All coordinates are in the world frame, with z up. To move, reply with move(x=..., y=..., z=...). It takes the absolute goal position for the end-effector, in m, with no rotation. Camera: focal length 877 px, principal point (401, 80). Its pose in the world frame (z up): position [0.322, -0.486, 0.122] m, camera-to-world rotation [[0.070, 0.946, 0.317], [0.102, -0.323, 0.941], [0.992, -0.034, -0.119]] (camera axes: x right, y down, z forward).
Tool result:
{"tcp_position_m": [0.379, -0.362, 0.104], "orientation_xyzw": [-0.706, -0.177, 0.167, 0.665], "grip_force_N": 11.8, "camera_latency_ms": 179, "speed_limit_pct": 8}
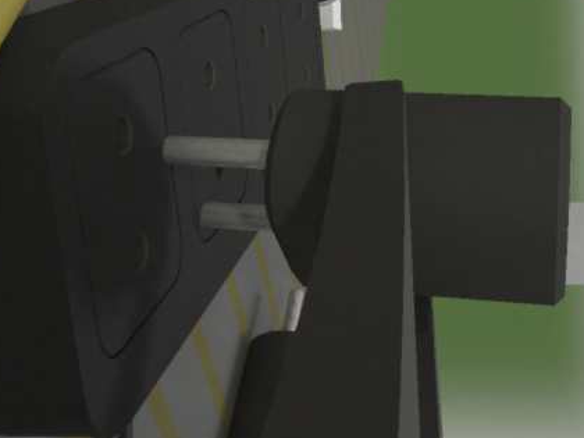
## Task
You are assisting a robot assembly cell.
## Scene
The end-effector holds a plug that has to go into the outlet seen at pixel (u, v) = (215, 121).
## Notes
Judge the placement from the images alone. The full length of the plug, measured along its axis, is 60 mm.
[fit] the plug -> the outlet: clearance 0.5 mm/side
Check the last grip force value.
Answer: 11.8 N
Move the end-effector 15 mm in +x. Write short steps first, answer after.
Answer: Now at [0.379, -0.362, 0.104]
Move by [0.015, 0.000, 0.000]
x: 0.379 + 0.015 = 0.394
y: -0.362 + 0.000 = -0.362
z: 0.104 + 0.000 = 0.104
Answer: move(x=0.394, y=-0.362, z=0.104)
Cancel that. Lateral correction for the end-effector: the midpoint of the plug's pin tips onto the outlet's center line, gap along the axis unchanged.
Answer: move(x=0.381, y=-0.328, z=0.104)
